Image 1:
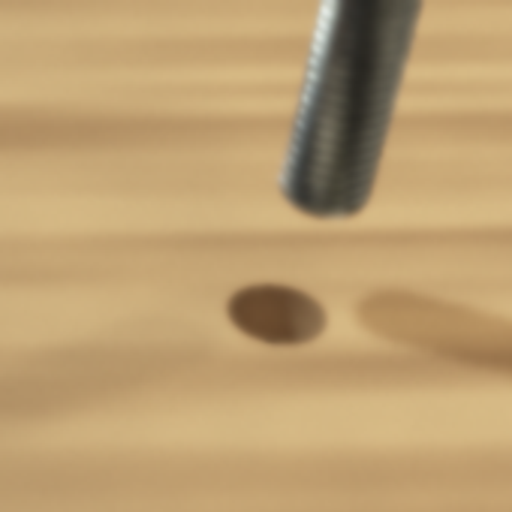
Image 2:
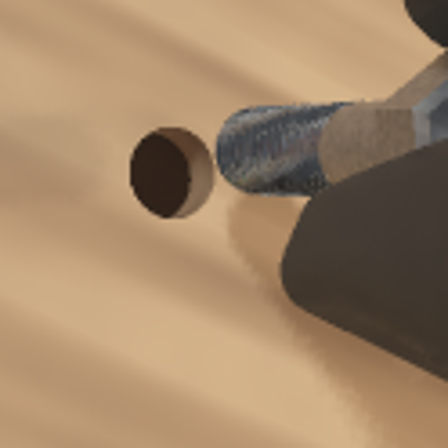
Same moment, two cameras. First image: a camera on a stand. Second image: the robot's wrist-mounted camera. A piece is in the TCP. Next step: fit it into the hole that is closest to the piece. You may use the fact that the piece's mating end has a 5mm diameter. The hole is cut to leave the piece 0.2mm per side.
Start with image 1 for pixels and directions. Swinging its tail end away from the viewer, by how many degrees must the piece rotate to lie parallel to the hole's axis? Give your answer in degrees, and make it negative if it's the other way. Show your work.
If it were straight, the piece would be seen about 56° from end-on
It's seen about 51° from end-on
Its tail end leans 56 - 51 = 5° toward the viewer, so its tip points away from the viewer
=> 5

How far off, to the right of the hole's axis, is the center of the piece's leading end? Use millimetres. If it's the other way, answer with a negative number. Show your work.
Tip at (323, 191), hole at (277, 314)
Gap along the axis ≈ 6.8 mm
Pushed straight in, it lands at (301, 295)
Its miss has a component of 20.2 px to the right
Scale that way ≈ 18.86 px/mm
Offset = 20.2 / 18.86 = 1.1 mm
=> 1.1

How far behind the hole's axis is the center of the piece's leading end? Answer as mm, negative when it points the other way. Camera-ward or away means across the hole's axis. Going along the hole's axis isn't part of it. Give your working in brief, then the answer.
Image 1: tip at (323, 191), hole at (277, 314)
Image 2: tip at (253, 150), hole at (172, 172)
Let g be the gap along the axis, d the offset away from image 1's camera, and s the offset to the right in image 1
s ≈ 1.1 mm
In image 1 it looks 6.7 mm out along the axis: 0.81 g + 0.59 d = 6.7
In image 2 it looks -0.3 mm across the axis (down is positive): -0.56 d + 0.83 s = -0.3
Solving: g = 6.7 mm, d = 2.2 mm
=> 2.2
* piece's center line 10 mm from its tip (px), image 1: (362, 41)
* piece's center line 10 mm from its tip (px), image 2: (324, 150)
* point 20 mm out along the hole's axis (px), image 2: (320, 142)
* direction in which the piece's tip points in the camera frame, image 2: [-0.40, 0.00, 0.91]
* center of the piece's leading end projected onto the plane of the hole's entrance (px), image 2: (207, 160)

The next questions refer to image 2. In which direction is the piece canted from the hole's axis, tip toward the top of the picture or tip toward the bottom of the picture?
up

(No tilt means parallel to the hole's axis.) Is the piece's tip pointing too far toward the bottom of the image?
No
